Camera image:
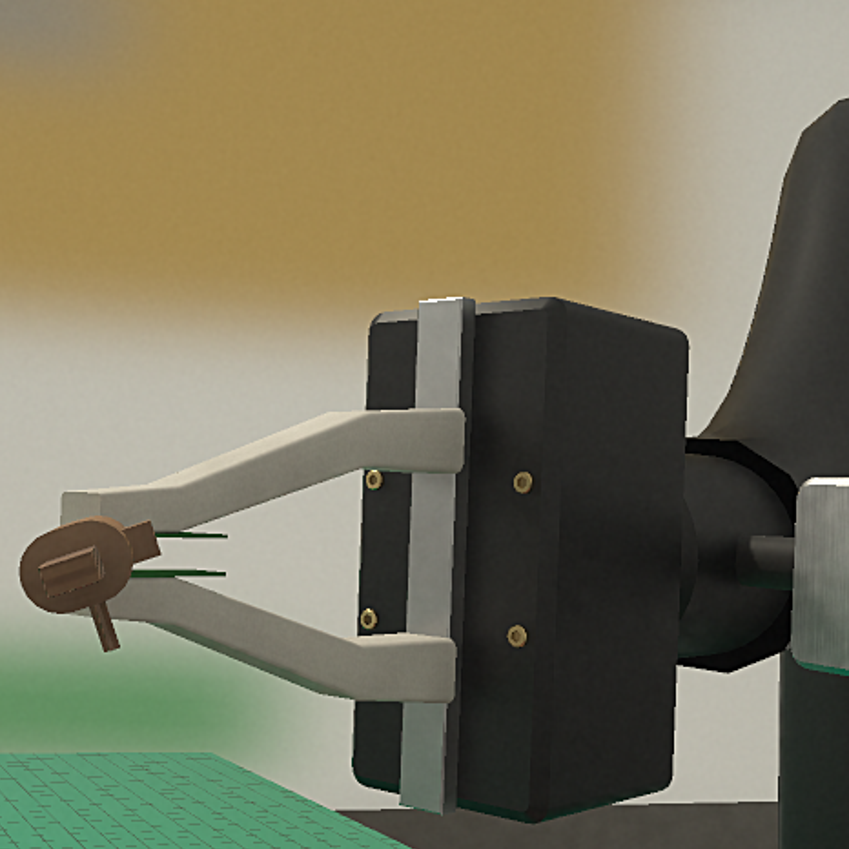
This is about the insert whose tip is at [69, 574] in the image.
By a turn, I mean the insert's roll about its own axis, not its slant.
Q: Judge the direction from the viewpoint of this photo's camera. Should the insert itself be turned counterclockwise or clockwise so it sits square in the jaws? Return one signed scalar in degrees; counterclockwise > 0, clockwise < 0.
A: -20

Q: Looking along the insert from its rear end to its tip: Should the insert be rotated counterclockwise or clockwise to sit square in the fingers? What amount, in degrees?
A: 20° counterclockwise

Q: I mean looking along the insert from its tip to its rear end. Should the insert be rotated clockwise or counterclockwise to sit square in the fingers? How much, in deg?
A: 20° clockwise
